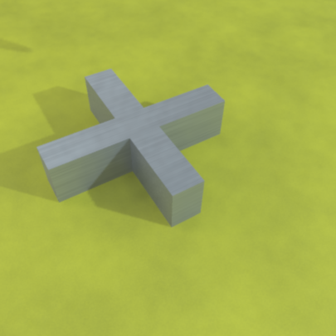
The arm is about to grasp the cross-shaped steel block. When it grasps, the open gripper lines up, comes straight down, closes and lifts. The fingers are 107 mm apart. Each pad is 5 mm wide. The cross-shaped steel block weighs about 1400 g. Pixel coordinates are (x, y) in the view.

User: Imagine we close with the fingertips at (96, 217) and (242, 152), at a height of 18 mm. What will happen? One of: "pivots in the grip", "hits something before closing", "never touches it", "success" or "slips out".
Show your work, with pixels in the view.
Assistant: Way in: clear.
The fingers overlap it by 15 mm from their tips.
Width at the pads: 21 mm
Once gripped, the pads press on it head-on.
Weight: about 1400 g
Center of mass: (138, 139), 47 mm horizontally from the middle of where it's gripped
That's more twist than the pads can resist.
Answer: pivots in the grip
